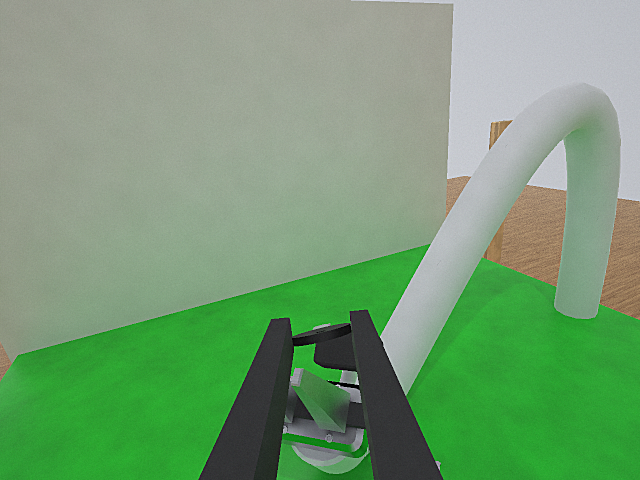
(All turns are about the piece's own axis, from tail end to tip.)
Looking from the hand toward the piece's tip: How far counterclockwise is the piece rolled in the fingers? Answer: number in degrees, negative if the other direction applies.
8
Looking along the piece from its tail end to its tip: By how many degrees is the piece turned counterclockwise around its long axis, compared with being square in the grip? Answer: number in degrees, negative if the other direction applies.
8
